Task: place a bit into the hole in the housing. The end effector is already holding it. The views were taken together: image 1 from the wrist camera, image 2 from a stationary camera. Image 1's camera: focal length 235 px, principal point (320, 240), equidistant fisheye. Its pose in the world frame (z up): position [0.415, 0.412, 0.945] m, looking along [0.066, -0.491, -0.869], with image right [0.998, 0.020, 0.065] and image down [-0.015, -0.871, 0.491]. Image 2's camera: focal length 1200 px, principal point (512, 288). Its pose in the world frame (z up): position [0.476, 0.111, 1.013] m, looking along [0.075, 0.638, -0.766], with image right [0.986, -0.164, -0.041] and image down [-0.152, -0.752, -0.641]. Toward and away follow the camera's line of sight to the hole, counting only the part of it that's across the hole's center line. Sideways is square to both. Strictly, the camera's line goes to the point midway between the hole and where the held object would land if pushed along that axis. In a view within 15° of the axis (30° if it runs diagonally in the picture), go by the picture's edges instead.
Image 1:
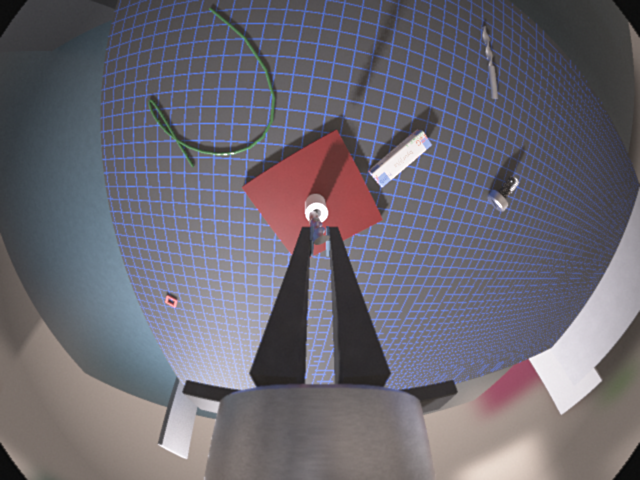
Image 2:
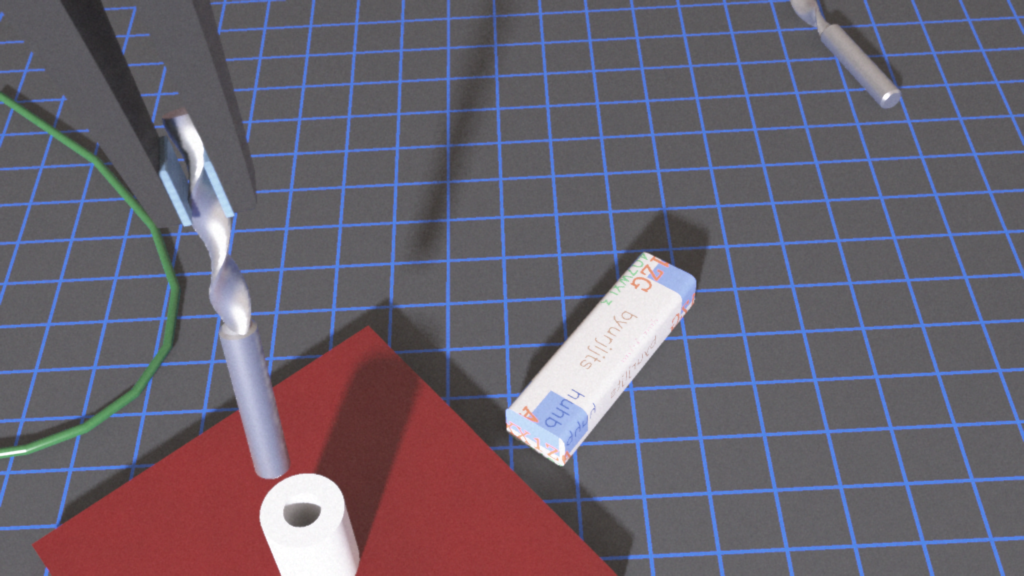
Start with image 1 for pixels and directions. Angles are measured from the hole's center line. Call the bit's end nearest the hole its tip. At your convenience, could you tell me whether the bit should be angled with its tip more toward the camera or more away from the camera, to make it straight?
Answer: Toward
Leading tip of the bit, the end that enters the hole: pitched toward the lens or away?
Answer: Away
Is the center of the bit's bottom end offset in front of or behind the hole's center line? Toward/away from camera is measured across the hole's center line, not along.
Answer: In front
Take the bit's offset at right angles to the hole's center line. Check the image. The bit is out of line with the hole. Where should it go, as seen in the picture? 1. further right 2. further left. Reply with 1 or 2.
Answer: 1
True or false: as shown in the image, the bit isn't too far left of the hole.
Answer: False
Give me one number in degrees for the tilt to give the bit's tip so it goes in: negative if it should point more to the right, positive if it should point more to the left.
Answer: -2°
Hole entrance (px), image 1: (316, 213)
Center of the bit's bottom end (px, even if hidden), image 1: (312, 215)
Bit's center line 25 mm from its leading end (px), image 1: (314, 218)
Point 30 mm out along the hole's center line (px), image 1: (318, 224)
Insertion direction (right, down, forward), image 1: [-0.06, -0.49, 0.87]
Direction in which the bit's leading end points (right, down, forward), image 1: [-0.07, -0.23, 0.97]
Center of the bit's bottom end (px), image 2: (273, 468)
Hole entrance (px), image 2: (302, 510)
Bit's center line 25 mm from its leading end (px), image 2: (257, 403)
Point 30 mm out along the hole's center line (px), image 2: (283, 457)
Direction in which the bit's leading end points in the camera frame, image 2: [0.08, 0.83, 0.56]
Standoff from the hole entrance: 17.9 mm
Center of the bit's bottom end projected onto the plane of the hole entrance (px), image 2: (284, 499)
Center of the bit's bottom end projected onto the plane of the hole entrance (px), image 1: (312, 209)
